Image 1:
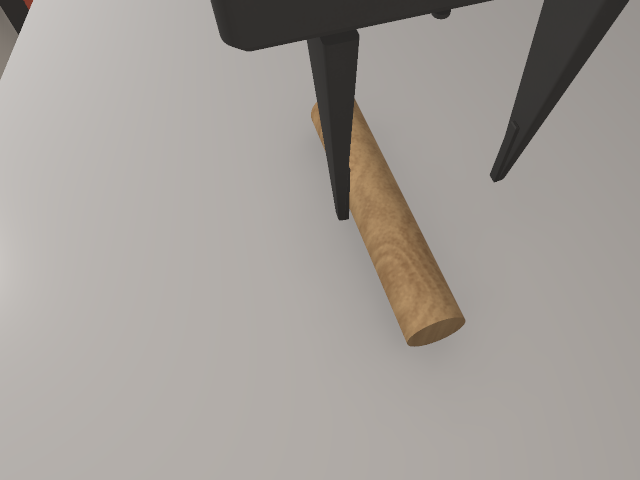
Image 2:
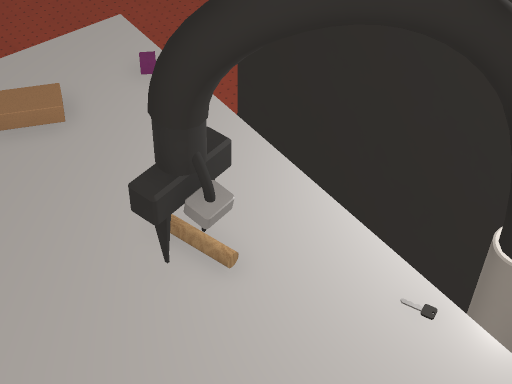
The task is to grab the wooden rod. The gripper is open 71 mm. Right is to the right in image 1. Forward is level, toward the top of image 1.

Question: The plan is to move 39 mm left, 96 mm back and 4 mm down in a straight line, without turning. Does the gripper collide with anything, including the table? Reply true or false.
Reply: true
